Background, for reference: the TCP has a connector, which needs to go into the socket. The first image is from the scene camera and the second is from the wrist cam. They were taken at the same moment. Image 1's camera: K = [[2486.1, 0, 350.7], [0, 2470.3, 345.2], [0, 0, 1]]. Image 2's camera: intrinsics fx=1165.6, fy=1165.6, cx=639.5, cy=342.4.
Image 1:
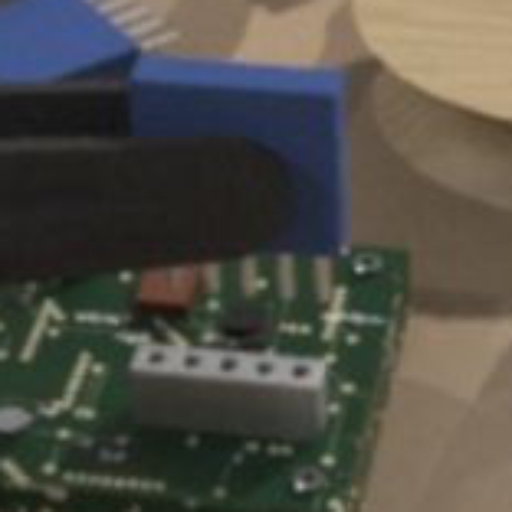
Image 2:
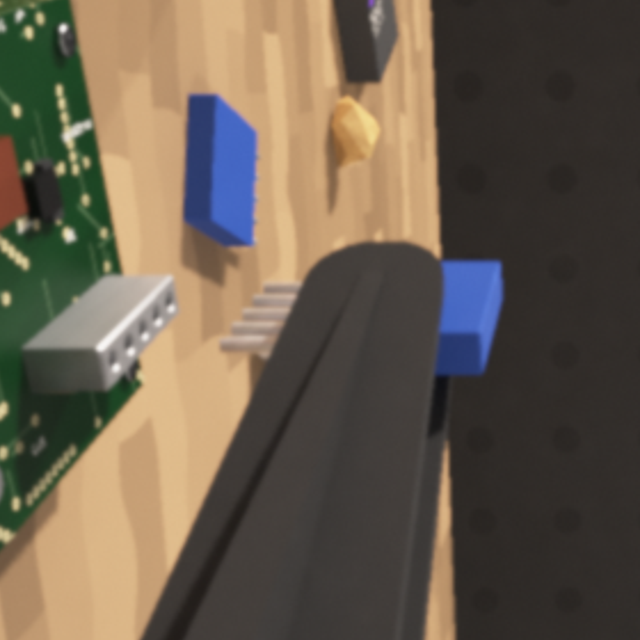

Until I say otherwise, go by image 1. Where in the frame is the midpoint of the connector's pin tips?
(249,291)
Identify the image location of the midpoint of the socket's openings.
(226,364)
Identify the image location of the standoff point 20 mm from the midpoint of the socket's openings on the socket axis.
(219,249)
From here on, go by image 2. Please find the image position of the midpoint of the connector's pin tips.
(244,315)
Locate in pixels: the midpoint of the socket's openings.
(143,329)
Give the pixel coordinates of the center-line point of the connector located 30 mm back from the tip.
(457,314)
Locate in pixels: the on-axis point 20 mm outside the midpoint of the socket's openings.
(289,328)
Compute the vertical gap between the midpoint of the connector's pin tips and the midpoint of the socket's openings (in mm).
12.8 mm
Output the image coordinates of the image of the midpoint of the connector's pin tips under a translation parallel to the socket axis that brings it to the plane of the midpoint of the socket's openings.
(152,315)
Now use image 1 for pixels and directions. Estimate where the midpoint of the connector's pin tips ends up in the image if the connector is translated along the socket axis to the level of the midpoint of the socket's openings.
(253,364)
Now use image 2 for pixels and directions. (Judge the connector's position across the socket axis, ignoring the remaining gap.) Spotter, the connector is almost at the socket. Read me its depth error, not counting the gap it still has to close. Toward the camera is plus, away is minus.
-3.1 mm
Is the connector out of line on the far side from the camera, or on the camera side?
On the far side from the camera, 3.1 mm.
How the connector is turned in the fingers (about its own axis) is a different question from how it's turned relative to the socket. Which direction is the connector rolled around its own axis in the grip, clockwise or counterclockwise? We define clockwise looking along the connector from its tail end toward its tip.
clockwise
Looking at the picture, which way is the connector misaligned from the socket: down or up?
Up
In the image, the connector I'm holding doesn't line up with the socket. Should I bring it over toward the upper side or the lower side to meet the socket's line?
lower
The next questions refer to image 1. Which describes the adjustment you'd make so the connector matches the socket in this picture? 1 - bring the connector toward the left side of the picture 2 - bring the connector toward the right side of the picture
1
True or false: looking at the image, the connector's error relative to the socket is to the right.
True
